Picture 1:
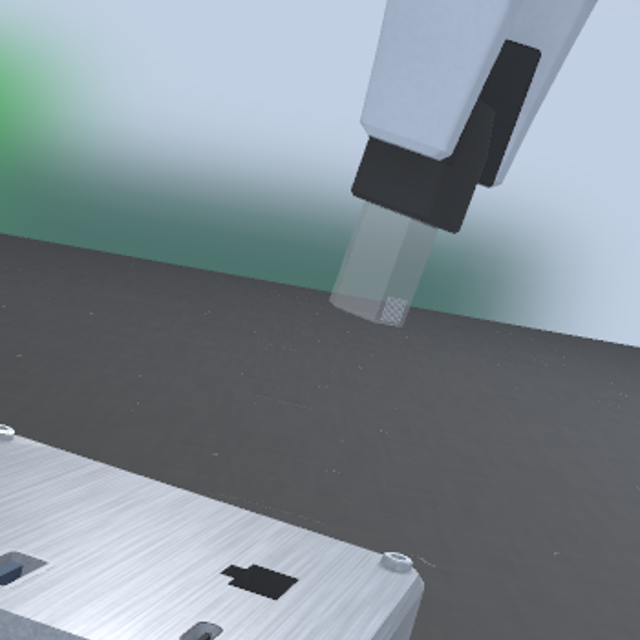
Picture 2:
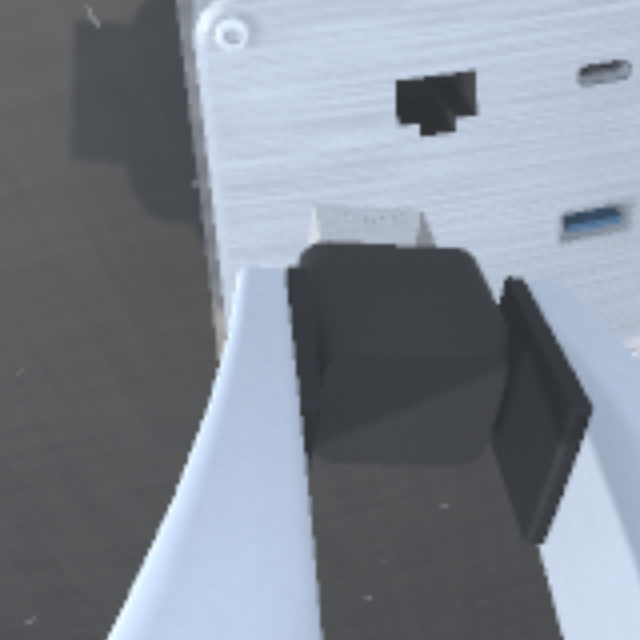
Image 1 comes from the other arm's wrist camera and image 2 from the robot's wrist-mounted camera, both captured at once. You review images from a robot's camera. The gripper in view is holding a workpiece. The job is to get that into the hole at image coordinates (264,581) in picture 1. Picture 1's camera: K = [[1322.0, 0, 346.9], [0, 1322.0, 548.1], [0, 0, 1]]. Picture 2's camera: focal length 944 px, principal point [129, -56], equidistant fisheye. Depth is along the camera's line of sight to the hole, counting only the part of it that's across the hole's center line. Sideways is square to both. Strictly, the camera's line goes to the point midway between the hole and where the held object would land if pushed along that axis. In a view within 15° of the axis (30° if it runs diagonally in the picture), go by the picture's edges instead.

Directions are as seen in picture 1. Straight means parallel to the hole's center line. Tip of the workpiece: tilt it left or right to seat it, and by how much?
Right by 5°
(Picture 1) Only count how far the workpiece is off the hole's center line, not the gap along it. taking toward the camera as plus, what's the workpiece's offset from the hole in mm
-16.5 mm
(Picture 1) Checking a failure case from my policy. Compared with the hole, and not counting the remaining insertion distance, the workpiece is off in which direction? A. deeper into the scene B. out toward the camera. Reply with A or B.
A
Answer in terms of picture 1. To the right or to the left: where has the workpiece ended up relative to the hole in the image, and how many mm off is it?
To the right, 4.5 mm
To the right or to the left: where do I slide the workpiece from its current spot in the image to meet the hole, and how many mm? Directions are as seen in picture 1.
To the left, 4.5 mm
